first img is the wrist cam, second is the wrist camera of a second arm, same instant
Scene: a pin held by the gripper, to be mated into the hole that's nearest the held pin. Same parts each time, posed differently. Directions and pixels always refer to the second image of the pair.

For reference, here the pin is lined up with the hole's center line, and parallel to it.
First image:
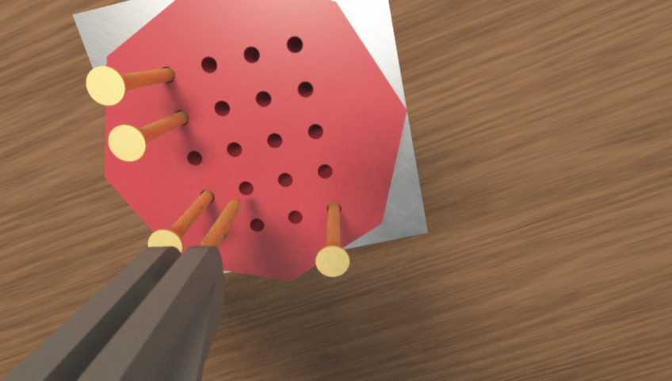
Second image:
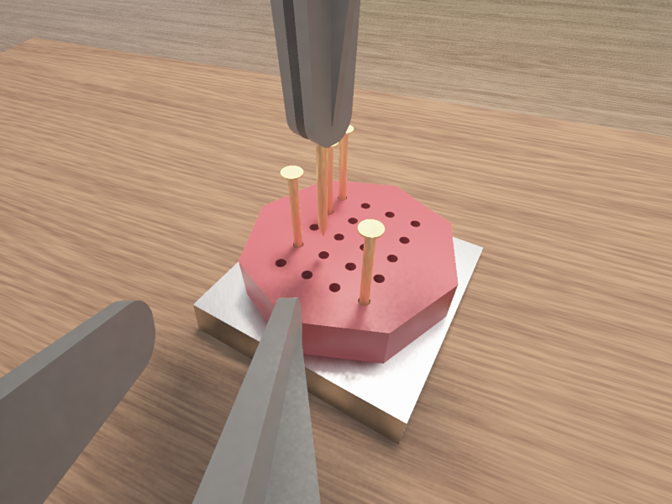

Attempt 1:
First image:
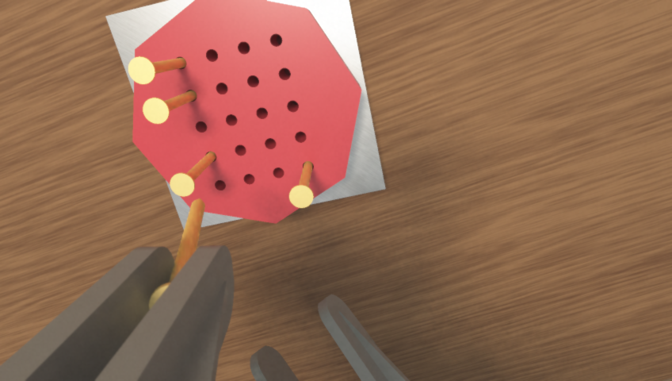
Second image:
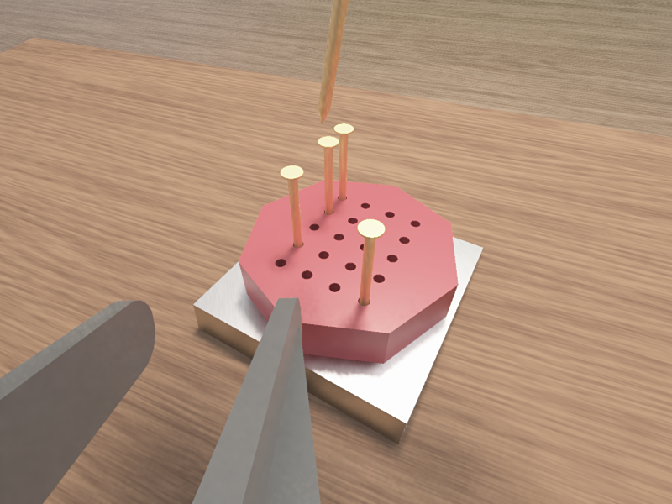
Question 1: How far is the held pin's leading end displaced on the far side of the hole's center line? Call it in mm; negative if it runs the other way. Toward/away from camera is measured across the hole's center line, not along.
0
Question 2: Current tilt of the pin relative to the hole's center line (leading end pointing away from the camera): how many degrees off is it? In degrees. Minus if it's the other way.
+8
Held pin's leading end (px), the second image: [321, 123]
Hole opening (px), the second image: [323, 255]

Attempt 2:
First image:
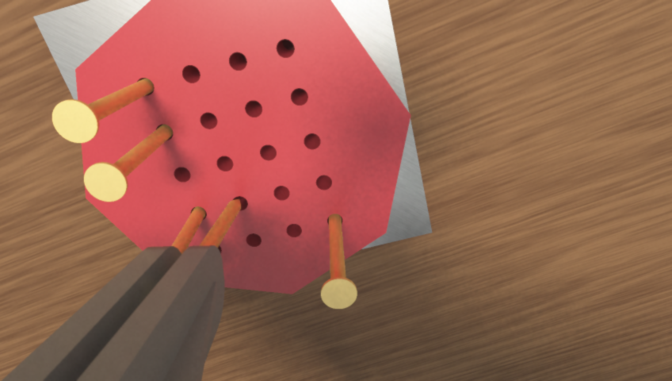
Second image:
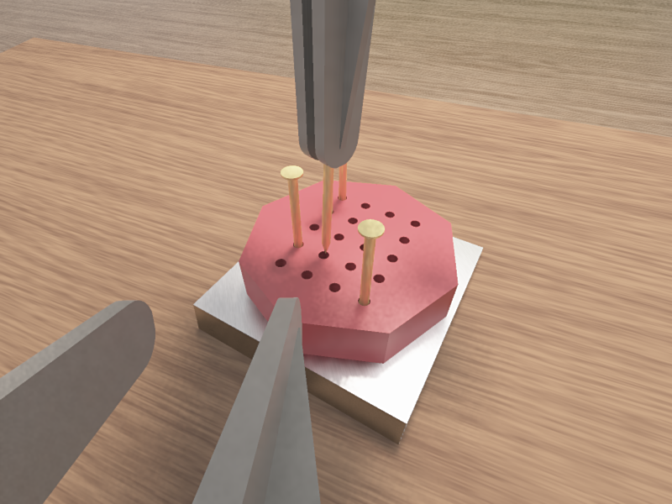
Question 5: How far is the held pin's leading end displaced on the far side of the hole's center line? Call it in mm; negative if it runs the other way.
+1
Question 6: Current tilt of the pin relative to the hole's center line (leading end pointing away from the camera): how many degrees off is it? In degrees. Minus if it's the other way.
-5
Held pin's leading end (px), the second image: [325, 252]
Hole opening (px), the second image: [323, 255]

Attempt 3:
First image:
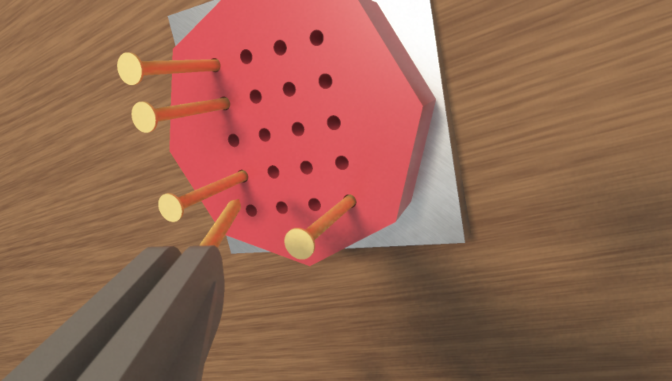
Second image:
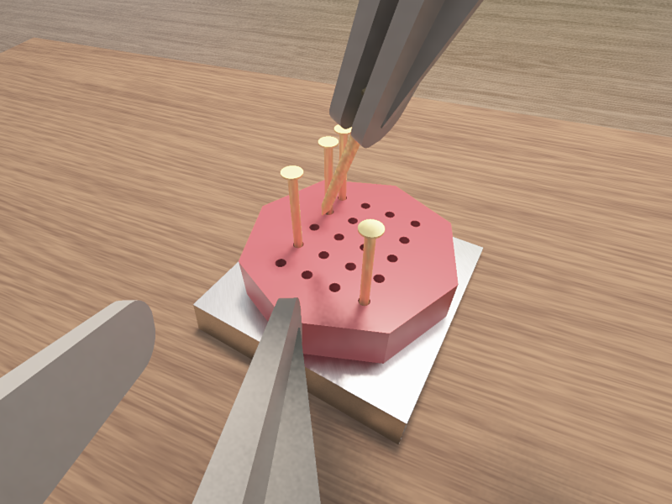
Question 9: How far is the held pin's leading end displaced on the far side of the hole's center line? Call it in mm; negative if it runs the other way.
-4
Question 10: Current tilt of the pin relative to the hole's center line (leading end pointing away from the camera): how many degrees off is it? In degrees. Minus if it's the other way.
+16
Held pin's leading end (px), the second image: [322, 214]
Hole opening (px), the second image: [323, 255]
